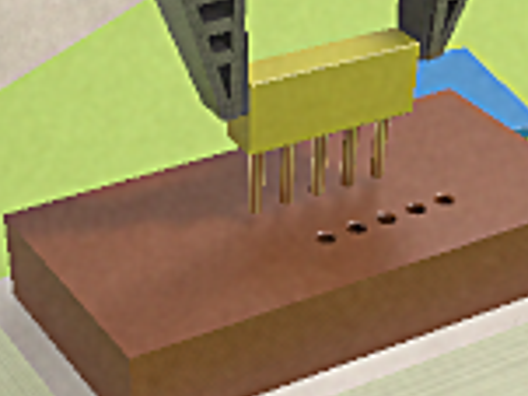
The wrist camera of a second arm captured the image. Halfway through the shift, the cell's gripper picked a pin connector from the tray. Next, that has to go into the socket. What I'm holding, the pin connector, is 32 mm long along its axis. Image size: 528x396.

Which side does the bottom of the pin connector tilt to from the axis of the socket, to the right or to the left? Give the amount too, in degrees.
0°

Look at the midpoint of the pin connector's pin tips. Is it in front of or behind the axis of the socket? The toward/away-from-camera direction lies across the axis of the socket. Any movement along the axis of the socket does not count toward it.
Behind

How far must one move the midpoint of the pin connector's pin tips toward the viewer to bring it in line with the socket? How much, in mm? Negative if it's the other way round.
+5.0

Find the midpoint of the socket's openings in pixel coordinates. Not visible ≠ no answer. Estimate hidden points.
(386, 217)

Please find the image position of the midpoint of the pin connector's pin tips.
(317, 192)

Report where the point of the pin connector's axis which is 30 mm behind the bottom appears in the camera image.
(325, 61)

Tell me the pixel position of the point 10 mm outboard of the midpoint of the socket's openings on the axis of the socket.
(390, 176)

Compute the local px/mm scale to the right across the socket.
4.6

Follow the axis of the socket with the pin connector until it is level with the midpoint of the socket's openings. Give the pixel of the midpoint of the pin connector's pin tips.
(316, 201)
